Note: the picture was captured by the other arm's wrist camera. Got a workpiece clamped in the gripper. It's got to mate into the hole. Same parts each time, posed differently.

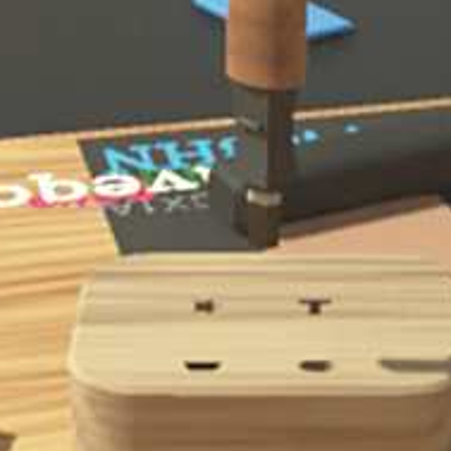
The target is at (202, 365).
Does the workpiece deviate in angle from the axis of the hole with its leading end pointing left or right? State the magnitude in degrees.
left, 2 degrees
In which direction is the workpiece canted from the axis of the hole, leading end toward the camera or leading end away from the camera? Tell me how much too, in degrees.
toward, 1 degree
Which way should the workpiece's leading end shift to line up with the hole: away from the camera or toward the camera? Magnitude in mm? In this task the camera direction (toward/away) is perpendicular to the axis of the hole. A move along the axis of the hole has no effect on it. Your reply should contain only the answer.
toward, 1 mm
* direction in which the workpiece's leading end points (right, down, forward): [-0.01, 0.90, 0.43]
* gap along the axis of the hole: 20 mm

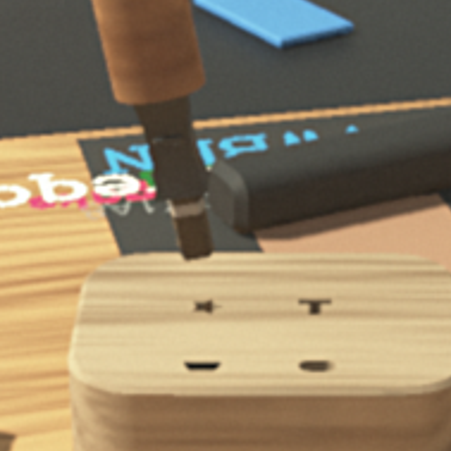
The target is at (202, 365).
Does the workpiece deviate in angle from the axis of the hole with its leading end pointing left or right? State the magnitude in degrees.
right, 10 degrees
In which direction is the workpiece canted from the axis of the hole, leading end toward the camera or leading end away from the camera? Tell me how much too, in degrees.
away, 1 degree
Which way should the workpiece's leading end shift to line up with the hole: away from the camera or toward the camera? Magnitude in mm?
away, 8 mm
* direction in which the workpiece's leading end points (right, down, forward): [0.19, 0.87, 0.46]
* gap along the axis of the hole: 22 mm

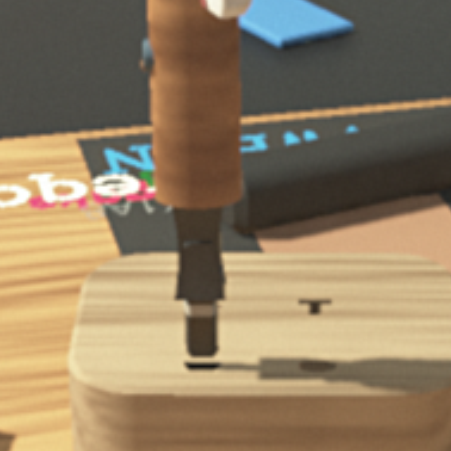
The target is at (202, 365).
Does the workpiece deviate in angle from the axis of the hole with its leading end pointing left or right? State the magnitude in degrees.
0 degrees
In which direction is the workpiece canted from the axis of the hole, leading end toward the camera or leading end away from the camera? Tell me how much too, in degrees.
0 degrees
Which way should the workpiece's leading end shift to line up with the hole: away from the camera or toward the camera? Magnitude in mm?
0 mm
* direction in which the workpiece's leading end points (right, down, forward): [0.02, 0.89, 0.45]
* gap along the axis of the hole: 2 mm

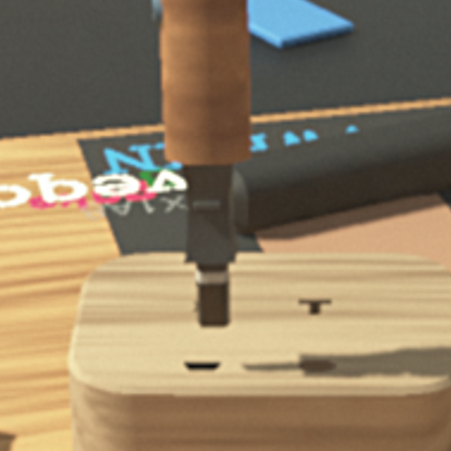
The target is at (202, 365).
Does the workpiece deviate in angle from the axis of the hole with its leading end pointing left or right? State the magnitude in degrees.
right, 1 degree
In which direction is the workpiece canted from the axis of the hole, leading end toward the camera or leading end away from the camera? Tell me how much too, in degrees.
toward, 8 degrees
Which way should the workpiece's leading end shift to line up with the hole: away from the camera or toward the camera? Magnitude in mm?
0 mm
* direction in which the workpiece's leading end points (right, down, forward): [0.03, 0.95, 0.32]
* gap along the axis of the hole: 7 mm

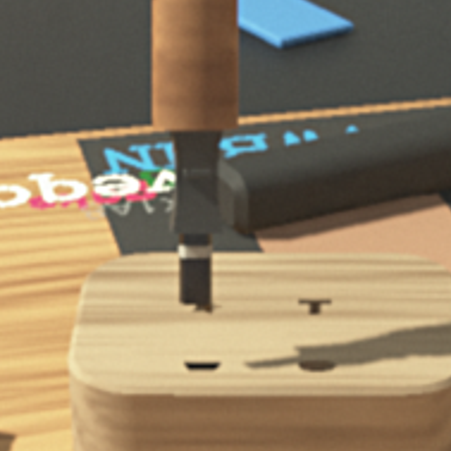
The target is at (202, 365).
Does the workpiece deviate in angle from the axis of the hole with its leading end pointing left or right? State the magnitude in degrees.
left, 1 degree
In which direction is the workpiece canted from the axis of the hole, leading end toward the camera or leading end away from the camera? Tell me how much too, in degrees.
toward, 19 degrees
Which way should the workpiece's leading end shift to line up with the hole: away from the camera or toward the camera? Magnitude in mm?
toward, 1 mm
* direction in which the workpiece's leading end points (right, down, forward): [0.00, 0.99, 0.13]
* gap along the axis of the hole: 10 mm

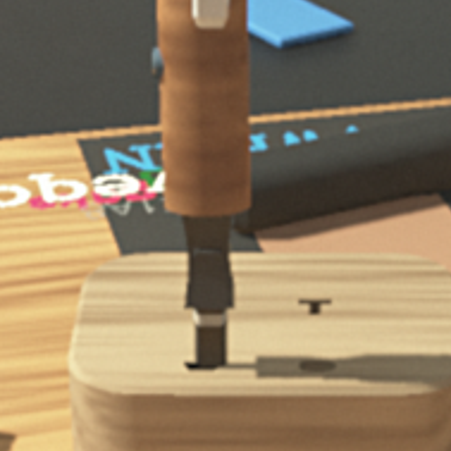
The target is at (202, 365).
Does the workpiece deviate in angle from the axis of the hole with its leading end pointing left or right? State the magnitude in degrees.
0 degrees
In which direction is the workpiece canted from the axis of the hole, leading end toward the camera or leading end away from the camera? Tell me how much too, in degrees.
toward, 2 degrees
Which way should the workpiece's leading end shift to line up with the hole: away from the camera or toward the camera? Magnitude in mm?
0 mm
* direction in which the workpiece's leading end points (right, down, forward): [0.02, 0.91, 0.41]
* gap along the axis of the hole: 0 mm

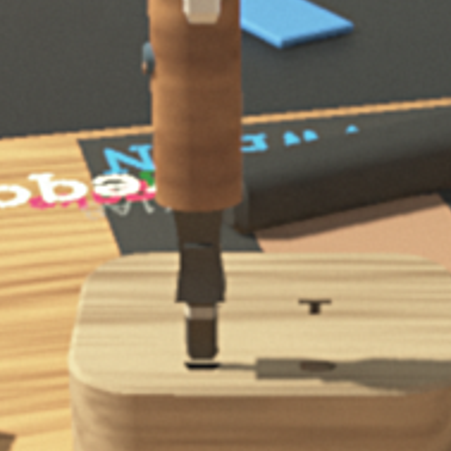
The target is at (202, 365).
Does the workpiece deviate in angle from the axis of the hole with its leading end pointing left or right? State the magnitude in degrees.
0 degrees
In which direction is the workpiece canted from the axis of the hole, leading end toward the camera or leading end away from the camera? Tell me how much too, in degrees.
0 degrees
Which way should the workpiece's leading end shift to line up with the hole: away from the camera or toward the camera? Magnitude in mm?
0 mm
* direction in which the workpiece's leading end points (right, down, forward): [0.02, 0.89, 0.45]
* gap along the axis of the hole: 2 mm

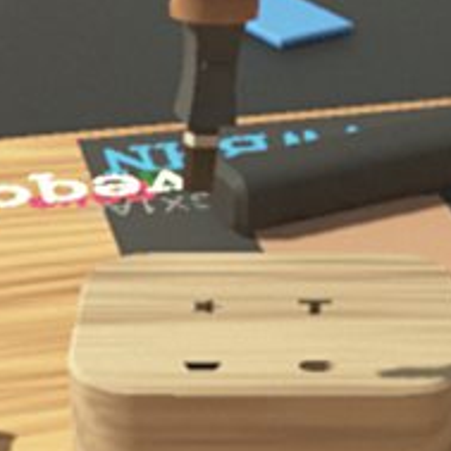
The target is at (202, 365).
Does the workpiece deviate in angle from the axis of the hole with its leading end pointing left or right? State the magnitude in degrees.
left, 6 degrees
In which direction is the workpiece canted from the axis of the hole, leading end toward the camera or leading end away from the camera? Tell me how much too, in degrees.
toward, 3 degrees
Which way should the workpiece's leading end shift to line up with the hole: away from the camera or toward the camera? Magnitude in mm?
0 mm
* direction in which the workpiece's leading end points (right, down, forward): [-0.08, 0.92, 0.39]
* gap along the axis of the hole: 29 mm
